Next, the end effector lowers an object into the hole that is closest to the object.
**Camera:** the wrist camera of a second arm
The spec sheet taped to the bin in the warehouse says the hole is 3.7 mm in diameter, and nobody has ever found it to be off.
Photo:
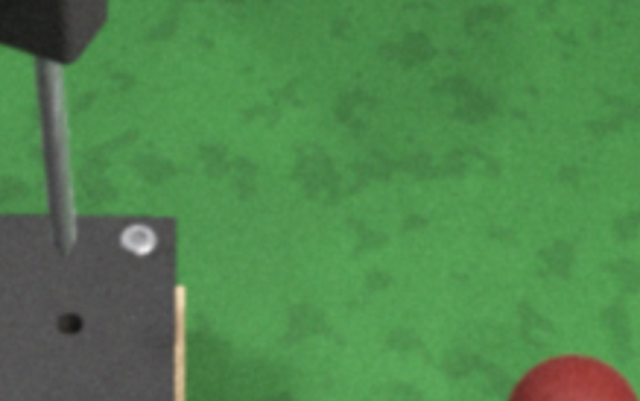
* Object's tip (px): (65, 259)
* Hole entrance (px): (70, 323)
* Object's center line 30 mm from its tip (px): (51, 101)
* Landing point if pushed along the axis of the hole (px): (69, 323)
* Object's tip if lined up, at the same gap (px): (65, 259)

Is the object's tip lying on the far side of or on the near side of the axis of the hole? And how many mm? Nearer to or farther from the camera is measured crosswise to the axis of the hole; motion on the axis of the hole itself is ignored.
0.0 mm
